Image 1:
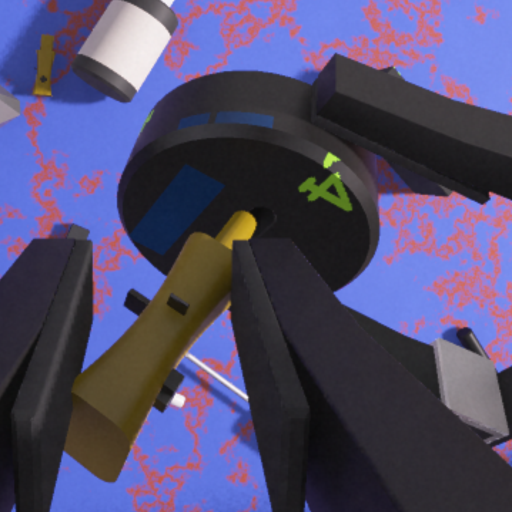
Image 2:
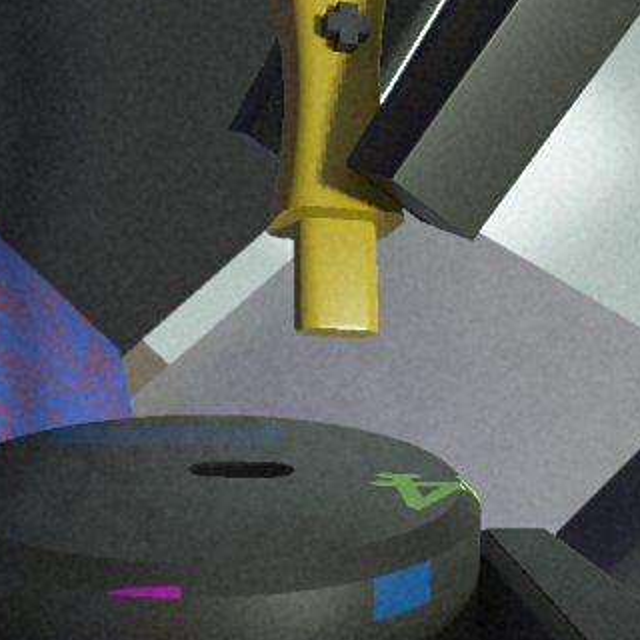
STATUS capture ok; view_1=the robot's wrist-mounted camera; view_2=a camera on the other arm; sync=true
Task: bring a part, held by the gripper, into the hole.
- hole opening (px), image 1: (255, 223)
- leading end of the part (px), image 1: (240, 229)
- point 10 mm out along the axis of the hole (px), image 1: (247, 269)
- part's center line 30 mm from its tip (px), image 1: (127, 382)
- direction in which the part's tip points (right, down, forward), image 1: [0.49, -0.43, 0.76]
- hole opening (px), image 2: (241, 469)
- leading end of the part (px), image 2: (336, 332)
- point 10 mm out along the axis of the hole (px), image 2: (241, 354)
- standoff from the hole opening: 11 mm
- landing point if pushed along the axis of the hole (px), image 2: (334, 451)
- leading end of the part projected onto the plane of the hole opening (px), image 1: (250, 178)
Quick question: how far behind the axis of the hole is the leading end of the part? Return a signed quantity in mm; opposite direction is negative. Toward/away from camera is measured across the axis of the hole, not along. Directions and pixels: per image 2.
7
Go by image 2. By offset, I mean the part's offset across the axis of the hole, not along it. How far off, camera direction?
7 mm too far from the camera.
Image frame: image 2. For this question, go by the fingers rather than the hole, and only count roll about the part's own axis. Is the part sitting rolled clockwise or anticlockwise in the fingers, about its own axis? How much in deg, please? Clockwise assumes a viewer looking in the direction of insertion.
clockwise, 15.4 degrees
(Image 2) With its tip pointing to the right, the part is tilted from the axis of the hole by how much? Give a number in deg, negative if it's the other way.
1.2
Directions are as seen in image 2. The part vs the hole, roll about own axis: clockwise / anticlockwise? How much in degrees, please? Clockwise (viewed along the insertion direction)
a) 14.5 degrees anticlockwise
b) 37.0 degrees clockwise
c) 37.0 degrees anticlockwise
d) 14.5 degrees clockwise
a
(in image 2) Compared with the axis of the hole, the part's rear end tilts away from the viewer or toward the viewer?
away
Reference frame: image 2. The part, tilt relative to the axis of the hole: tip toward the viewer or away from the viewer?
toward
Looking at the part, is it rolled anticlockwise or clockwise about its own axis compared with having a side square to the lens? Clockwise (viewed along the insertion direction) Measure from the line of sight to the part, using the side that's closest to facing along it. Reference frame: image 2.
anticlockwise
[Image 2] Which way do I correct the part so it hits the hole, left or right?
left
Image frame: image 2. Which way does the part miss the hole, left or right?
right
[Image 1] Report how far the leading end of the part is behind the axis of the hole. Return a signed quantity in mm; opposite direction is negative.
-10
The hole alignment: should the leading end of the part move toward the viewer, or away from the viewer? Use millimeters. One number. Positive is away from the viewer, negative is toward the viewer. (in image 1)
10
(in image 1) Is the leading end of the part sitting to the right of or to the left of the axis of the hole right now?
left
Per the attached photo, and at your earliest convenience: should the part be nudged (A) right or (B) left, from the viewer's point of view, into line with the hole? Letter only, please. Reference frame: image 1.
A
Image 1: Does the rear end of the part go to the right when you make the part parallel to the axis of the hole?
yes
